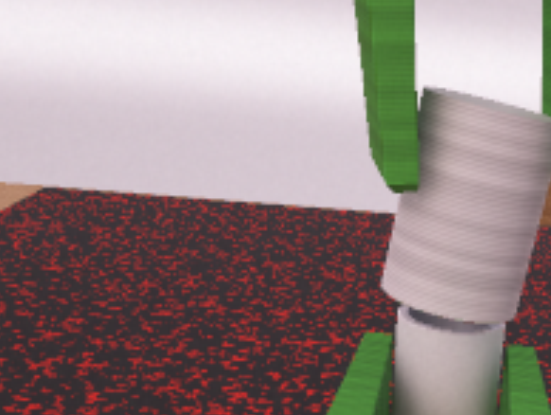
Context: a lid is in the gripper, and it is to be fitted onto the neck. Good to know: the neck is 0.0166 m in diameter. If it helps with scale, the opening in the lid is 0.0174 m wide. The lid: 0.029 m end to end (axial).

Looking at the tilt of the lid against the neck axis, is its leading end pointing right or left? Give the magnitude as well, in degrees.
left, 8.3°
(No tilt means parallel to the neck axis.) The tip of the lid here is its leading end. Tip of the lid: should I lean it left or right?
Right.
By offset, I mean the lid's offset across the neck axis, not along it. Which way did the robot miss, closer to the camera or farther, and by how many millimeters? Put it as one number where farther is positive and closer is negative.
-4.1 mm
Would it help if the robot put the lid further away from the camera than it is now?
Yes
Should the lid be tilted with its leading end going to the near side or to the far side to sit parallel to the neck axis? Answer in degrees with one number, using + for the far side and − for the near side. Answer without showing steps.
3.4
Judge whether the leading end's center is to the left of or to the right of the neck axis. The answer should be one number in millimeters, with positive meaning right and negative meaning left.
-0.7
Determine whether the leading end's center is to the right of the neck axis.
no
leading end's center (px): x=448, y=300
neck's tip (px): x=451, y=313
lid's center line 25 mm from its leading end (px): x=488, y=132
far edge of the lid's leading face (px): x=449, y=283
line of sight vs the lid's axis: 74.9°
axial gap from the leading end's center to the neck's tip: 3.5 mm
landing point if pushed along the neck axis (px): x=446, y=322
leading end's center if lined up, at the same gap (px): x=453, y=291
